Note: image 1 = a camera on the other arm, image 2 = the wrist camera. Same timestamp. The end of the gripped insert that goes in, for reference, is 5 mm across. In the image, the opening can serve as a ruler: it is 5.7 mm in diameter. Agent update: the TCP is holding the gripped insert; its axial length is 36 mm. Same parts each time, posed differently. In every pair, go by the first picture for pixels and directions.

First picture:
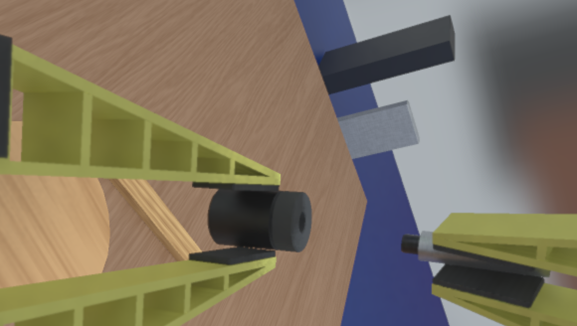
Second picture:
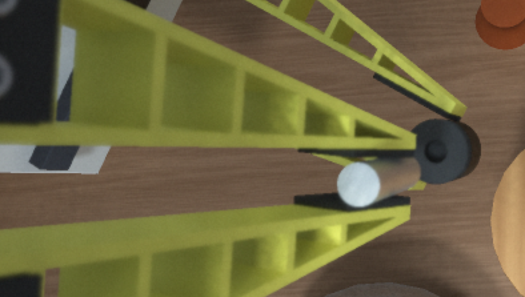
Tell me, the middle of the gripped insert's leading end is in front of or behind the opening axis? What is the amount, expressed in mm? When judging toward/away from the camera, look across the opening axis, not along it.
behind, 1.3 mm
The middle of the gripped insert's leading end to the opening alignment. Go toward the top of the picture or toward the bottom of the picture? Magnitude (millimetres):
up, 3.3 mm
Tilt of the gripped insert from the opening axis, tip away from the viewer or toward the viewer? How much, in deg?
away, 0.2°
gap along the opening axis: 27.5 mm

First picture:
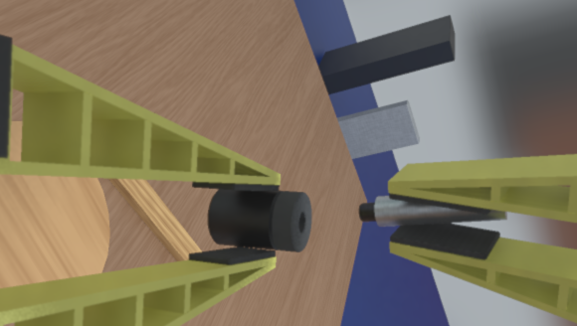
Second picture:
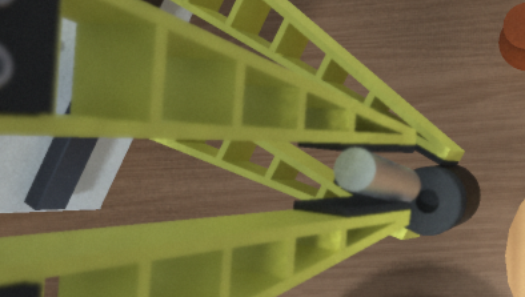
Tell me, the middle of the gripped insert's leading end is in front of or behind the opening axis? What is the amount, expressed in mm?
in front, 2.1 mm
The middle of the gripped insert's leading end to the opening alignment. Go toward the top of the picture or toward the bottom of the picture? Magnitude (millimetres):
down, 3.8 mm
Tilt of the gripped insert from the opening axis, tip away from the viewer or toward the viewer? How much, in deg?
away, 4.0°
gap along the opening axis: 16.7 mm

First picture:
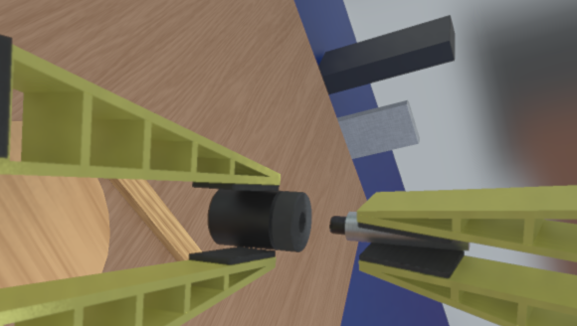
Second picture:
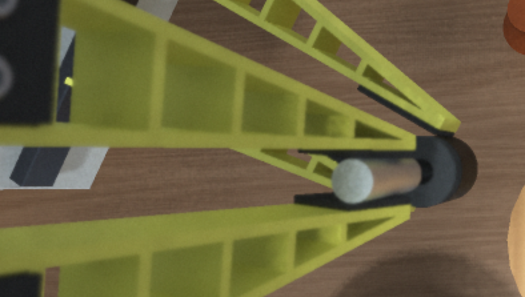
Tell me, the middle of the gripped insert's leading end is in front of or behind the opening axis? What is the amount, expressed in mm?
0.0 mm
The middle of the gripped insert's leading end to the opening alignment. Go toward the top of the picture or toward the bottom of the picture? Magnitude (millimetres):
0.0 mm
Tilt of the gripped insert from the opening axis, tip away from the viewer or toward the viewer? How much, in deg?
0.0°
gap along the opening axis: 8.3 mm
